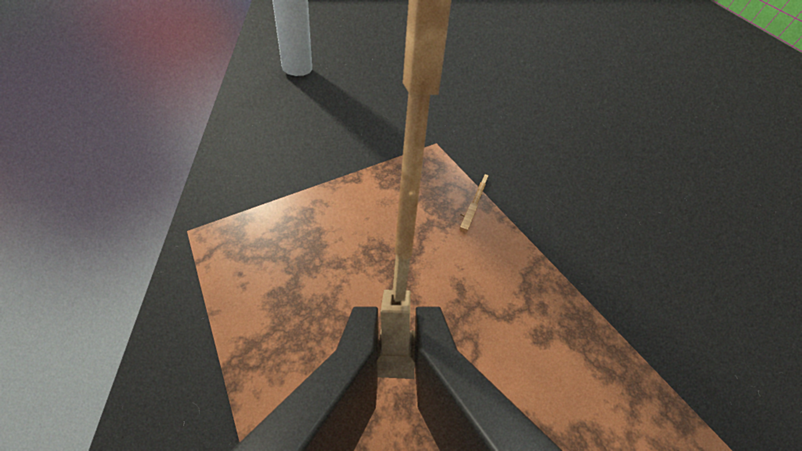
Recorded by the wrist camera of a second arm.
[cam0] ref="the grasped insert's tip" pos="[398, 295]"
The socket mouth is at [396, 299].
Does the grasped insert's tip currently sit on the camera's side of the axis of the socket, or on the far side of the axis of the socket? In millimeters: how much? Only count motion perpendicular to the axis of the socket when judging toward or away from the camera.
Camera's side, 2 mm

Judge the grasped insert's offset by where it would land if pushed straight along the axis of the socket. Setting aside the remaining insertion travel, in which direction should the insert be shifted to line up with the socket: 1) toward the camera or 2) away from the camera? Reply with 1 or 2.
2

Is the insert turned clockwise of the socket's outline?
No.

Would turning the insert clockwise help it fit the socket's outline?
Yes.

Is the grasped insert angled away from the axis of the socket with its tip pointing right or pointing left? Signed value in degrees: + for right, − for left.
-4

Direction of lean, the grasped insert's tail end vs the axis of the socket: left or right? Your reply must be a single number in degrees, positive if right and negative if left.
4

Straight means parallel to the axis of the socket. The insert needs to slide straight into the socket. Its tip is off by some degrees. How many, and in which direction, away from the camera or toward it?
7 degrees, away from the camera.

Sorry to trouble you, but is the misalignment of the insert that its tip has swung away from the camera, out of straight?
Yes
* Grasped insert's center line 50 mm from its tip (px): [420, 85]
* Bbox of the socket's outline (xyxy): [390, 294, 402, 305]
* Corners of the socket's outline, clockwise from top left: [391, 294], [402, 294], [401, 305], [390, 305]
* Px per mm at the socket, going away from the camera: 2.5
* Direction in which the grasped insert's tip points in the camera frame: [-0.07, 0.82, 0.56]
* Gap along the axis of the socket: 3 mm
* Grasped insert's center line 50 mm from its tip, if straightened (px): [397, 79]
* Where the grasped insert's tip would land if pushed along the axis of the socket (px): [398, 305]
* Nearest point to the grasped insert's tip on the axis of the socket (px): [396, 290]
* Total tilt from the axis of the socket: 8°
